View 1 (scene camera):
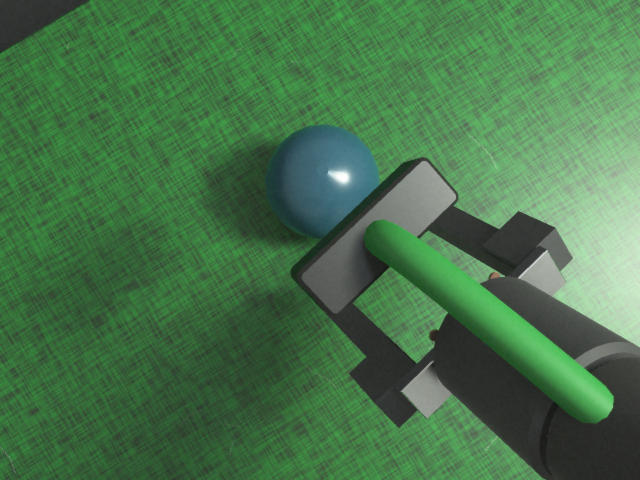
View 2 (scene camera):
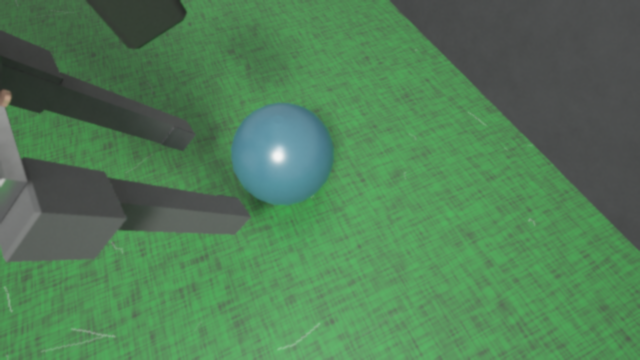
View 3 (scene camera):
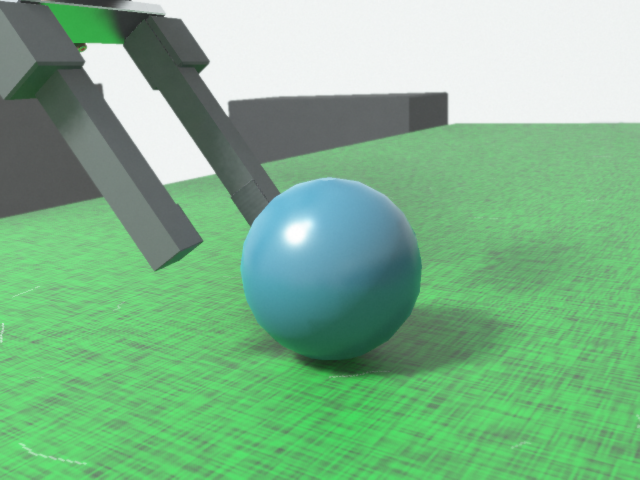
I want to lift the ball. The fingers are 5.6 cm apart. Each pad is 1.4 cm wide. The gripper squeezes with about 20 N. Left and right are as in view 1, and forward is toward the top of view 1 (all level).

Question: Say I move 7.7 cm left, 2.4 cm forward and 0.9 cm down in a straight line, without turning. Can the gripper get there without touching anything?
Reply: No.
